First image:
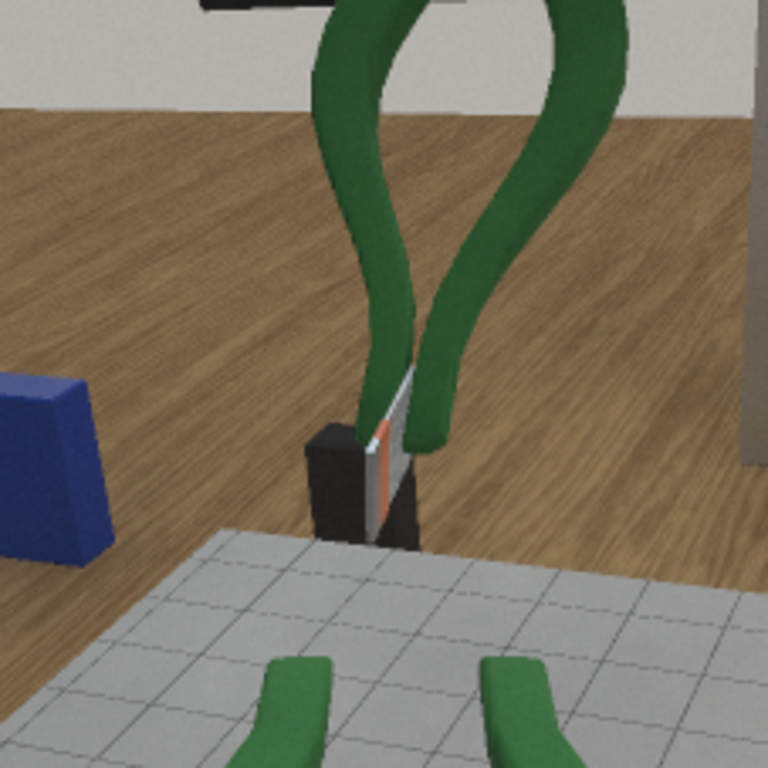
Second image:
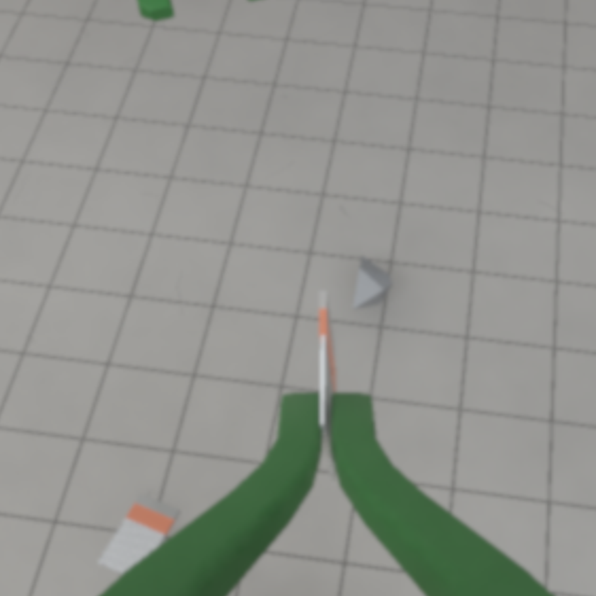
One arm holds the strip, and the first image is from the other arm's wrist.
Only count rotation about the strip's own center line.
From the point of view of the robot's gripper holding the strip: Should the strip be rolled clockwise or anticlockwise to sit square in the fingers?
clockwise
